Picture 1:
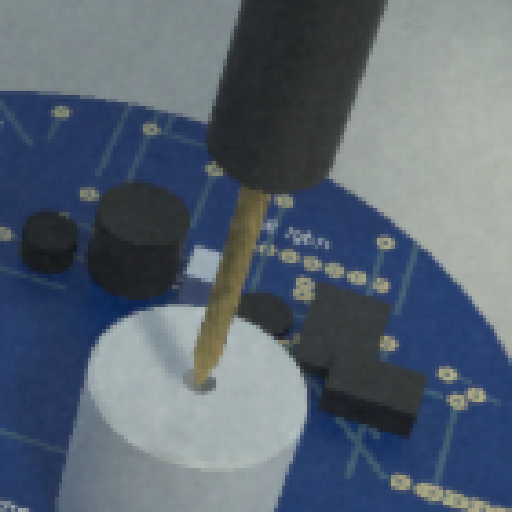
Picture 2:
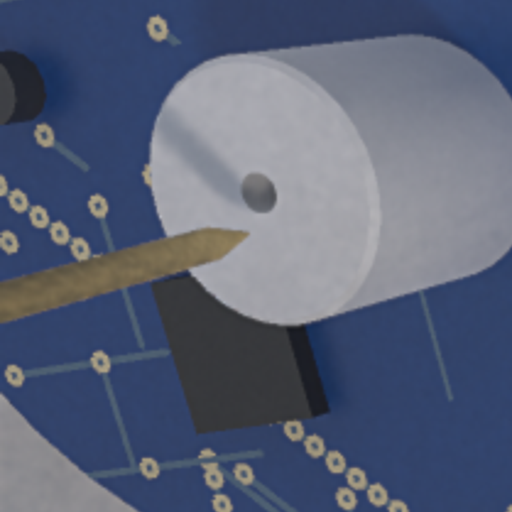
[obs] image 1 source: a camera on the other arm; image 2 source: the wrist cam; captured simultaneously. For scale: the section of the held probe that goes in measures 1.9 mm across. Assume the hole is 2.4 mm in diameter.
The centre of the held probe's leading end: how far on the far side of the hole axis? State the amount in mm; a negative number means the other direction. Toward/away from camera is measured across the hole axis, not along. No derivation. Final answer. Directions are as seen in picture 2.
0.0
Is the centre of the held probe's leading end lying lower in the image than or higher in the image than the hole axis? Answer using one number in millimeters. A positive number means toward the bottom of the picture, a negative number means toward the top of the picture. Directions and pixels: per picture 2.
2.1
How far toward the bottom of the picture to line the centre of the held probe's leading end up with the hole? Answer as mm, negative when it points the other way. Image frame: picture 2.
-2.1
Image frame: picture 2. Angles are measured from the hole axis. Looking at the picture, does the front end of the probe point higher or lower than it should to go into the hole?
higher
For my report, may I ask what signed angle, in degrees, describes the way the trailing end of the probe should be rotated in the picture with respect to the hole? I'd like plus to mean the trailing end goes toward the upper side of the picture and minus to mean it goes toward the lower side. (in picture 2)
+2°
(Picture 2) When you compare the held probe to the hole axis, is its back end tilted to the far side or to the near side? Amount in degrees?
1° to the near side
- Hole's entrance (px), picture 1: (199, 381)
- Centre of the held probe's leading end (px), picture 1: (198, 383)
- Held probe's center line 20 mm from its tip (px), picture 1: (262, 172)
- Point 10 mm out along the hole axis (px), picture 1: (228, 279)
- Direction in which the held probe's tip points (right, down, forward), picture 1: [-0.10, 0.63, 0.77]
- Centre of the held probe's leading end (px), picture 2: (247, 233)
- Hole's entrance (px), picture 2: (258, 192)
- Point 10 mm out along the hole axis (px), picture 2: (124, 220)
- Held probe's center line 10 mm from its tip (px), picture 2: (113, 271)
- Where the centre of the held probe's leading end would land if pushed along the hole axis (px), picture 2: (270, 228)
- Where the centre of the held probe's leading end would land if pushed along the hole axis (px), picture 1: (193, 402)
